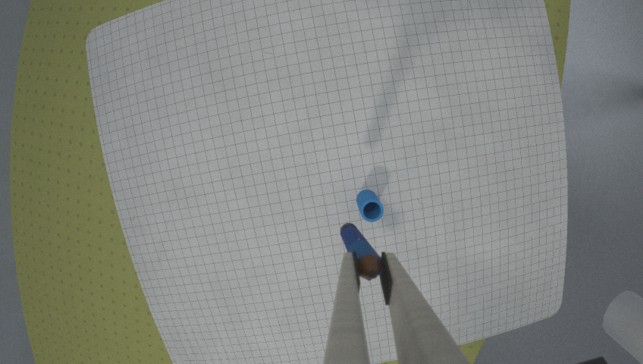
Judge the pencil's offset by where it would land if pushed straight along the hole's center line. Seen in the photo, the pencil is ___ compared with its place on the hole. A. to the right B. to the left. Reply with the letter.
B
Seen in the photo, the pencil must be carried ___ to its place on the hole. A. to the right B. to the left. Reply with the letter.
A
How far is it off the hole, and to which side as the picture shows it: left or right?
18 mm to the left
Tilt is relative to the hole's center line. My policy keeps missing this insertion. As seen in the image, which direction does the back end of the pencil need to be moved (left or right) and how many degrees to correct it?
Left, 4 degrees
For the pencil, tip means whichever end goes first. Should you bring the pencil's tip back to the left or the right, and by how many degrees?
The right, 4°
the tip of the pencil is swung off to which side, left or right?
left
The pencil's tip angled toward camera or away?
away
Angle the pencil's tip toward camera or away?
toward
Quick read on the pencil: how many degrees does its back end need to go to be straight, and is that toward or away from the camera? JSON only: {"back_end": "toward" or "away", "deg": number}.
{"back_end": "away", "deg": 10}
